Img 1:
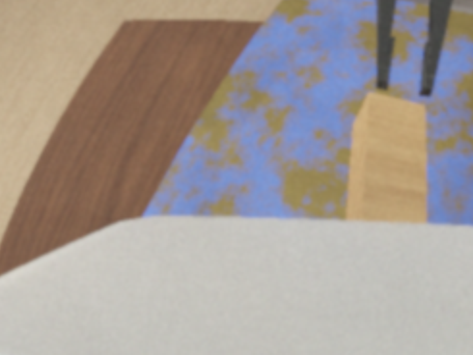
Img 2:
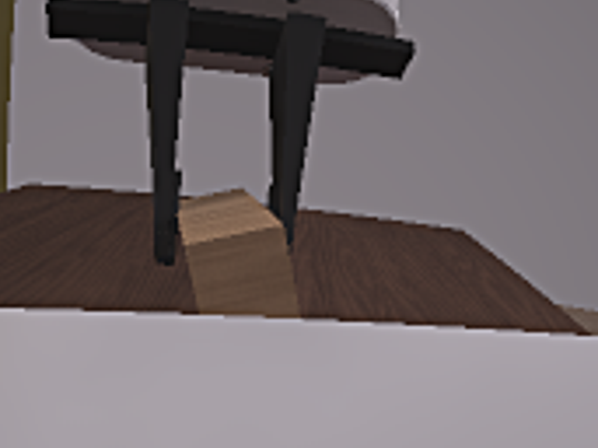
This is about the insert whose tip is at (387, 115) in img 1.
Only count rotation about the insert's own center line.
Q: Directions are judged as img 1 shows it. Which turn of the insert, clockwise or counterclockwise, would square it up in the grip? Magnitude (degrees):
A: Counterclockwise, 18 degrees

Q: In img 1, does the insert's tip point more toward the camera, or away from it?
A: Away

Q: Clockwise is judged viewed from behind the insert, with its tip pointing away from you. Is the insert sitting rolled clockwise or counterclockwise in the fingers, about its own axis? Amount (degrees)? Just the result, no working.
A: Clockwise, 18 degrees

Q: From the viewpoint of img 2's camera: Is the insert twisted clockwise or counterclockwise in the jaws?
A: Counterclockwise
